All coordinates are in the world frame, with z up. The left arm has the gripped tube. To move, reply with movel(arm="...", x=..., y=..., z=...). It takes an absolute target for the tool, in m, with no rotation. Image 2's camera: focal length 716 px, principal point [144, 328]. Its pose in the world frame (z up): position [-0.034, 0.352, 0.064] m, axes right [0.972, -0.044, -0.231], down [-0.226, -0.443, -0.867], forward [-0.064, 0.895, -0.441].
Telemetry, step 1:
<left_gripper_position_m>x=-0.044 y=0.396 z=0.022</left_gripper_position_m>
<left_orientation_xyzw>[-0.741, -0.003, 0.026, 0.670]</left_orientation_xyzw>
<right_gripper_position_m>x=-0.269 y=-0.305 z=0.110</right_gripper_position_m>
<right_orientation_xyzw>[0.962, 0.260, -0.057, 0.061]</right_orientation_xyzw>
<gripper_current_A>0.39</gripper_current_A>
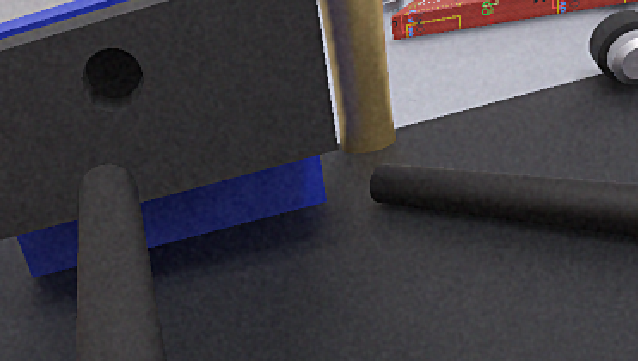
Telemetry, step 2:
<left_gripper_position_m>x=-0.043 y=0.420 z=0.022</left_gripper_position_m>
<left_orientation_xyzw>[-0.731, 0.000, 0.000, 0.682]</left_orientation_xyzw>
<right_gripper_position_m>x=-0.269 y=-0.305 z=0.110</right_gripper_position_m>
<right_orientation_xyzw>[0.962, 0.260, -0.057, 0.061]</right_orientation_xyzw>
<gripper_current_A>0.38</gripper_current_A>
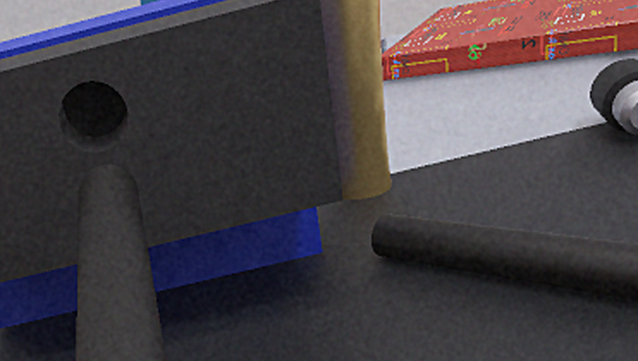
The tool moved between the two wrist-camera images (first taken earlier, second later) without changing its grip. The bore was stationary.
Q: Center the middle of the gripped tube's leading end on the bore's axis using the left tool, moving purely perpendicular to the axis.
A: movel(arm="left", x=-0.043, y=0.420, z=0.032)
